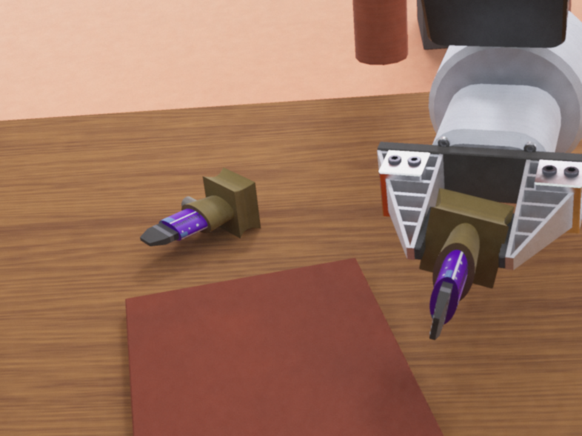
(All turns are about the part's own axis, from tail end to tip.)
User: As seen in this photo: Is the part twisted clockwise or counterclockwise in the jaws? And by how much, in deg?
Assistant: 11° clockwise
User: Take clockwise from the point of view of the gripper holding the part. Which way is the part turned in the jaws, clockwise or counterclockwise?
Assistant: counterclockwise
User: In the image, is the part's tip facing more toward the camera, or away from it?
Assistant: toward
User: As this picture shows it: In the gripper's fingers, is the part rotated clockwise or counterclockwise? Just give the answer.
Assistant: clockwise
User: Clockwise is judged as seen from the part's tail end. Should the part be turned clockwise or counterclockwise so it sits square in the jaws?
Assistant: clockwise
